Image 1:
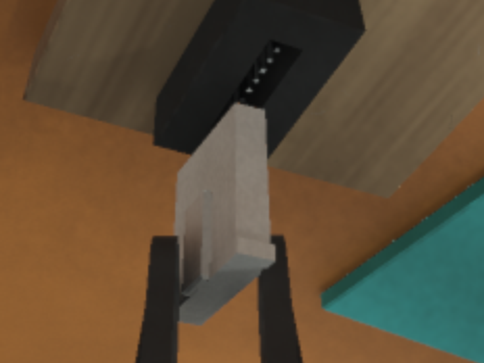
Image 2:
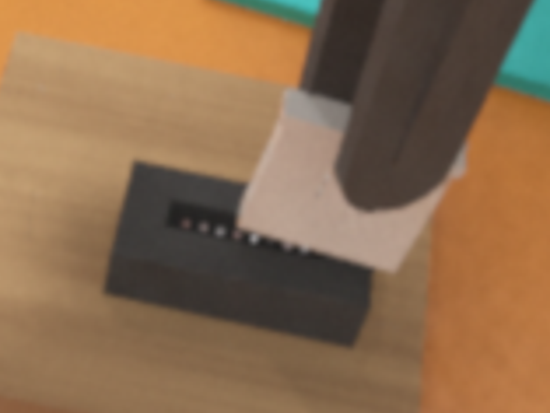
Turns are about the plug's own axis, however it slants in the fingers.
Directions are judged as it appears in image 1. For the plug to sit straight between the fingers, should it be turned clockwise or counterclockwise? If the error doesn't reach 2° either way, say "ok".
counterclockwise
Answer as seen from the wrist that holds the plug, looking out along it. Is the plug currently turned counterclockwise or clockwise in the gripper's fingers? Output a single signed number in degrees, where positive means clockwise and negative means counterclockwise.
24
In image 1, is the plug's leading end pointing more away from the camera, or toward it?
away
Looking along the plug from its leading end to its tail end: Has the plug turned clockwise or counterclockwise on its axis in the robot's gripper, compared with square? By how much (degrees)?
24° counterclockwise
